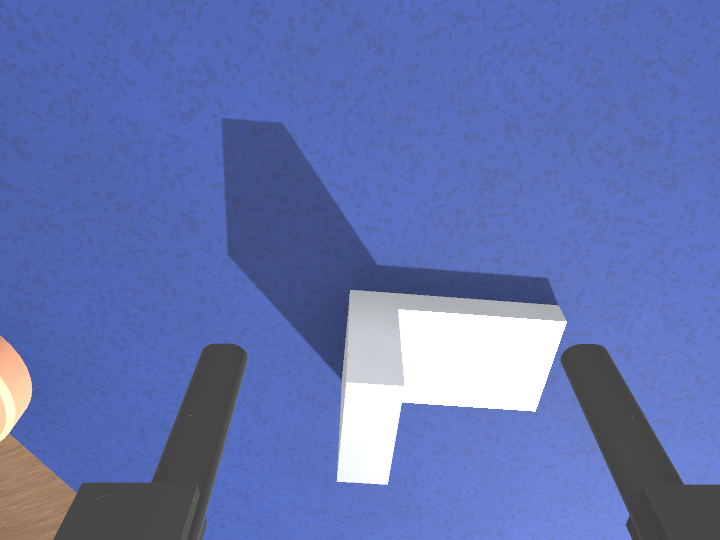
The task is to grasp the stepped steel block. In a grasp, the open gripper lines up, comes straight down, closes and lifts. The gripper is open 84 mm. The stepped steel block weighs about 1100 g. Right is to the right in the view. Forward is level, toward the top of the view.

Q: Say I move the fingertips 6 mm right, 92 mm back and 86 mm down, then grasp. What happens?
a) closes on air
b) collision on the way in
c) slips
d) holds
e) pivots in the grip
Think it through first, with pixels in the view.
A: Open fingertips: [312, 383] and [484, 383]
Their height above the table: 20 mm
Way in: clear.
The fingers overlap it by 44 mm from their tips.
Width at the pads: 22 mm
Once gripped, the pads press on it head-on.
Weight: about 1100 g
Center of mass: [412, 370], 25 mm horizontally from the middle of where it's gripped
The pads can hold that.
Answer: d
